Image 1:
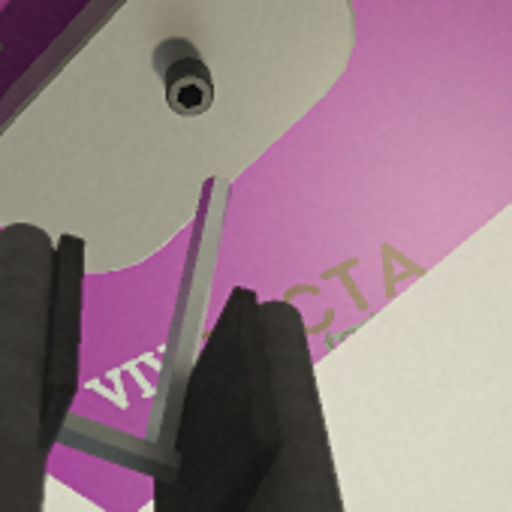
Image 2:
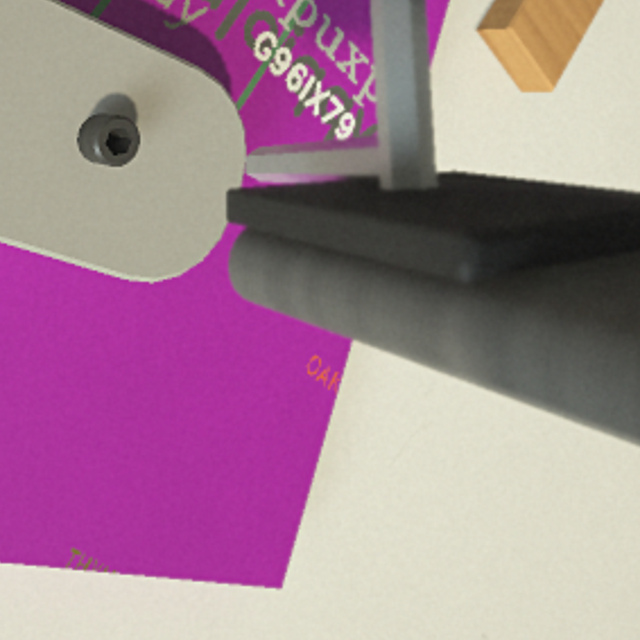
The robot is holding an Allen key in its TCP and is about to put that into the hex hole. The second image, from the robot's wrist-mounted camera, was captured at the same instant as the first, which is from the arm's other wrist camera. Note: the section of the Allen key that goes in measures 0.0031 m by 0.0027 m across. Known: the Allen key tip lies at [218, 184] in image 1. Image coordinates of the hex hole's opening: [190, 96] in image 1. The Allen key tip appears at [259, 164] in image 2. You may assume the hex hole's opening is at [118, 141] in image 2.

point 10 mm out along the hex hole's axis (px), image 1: [195, 134]
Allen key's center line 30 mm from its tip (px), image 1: [162, 440]
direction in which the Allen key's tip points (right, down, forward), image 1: [0.21, -0.71, 0.67]
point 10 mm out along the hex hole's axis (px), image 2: [163, 147]
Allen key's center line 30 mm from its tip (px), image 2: [392, 160]
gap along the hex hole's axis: 24.2 mm
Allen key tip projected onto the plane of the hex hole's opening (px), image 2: [134, 146]
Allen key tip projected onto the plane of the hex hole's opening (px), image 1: [201, 83]
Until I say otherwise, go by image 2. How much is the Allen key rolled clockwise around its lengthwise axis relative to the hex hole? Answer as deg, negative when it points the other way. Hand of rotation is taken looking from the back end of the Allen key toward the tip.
-22
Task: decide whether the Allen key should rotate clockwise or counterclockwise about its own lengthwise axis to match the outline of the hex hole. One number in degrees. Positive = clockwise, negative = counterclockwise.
22
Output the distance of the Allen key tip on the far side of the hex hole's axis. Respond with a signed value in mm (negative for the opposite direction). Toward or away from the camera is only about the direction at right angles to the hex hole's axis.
2.0
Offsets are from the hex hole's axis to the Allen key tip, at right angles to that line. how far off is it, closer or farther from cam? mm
farther, 2.0 mm
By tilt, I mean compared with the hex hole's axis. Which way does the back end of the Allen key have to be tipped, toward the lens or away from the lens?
Away from the lens
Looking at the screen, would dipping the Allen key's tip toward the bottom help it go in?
No
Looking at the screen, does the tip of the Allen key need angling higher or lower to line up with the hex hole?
Higher
